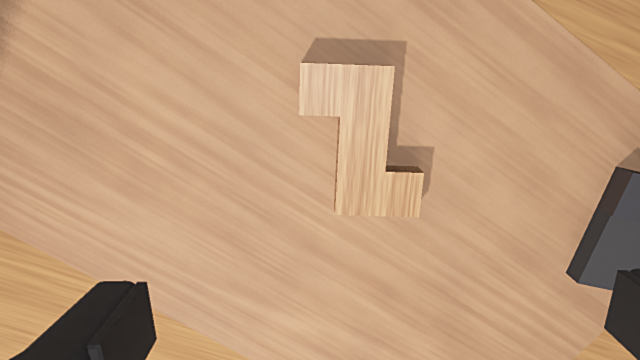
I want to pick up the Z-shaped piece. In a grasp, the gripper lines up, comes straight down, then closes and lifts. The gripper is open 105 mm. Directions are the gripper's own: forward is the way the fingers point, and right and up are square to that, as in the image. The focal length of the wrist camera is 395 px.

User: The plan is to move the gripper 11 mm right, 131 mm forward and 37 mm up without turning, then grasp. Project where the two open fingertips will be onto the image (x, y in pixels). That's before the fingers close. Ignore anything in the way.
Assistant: [263, 92] and [465, 88]

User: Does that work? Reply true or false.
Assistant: true

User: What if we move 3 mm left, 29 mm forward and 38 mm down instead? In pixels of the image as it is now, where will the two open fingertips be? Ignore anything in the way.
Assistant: [196, 354] and [514, 346]

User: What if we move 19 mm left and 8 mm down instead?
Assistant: [78, 341] and [523, 330]

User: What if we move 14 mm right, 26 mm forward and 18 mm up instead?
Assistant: [230, 197] and [605, 188]

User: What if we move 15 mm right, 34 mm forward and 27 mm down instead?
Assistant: [250, 314] and [565, 306]

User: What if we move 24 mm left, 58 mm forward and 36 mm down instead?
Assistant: [161, 298] and [425, 291]

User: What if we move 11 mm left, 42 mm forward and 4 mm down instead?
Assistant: [171, 243] and [486, 236]
